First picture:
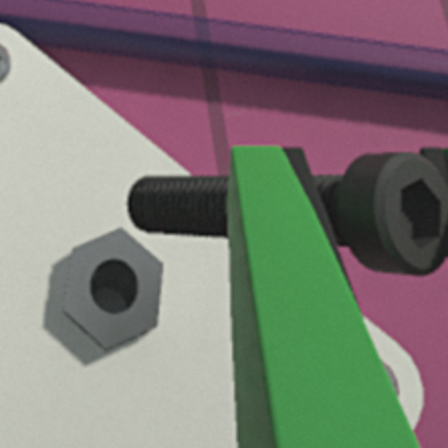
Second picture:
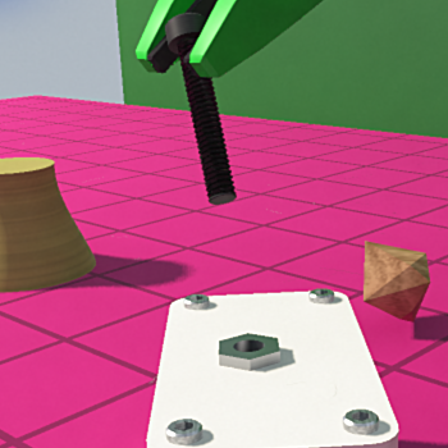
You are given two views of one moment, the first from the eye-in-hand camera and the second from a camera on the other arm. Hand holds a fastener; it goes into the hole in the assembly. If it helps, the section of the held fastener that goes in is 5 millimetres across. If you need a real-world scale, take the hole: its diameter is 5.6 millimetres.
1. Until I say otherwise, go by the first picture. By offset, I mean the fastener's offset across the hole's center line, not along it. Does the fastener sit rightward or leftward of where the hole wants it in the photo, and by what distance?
Rightward, 1.7 mm
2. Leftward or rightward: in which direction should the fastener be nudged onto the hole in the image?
Leftward
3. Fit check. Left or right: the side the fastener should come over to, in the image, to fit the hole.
Left
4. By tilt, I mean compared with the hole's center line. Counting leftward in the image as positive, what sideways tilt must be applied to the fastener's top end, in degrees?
30°
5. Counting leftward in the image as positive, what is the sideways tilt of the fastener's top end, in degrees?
-30°
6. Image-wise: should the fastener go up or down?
Down
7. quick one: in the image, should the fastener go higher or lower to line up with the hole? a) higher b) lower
b
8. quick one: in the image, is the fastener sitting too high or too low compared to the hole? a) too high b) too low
a
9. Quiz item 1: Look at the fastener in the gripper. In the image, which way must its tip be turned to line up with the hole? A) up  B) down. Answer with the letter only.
B
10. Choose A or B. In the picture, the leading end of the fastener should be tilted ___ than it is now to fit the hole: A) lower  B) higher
A
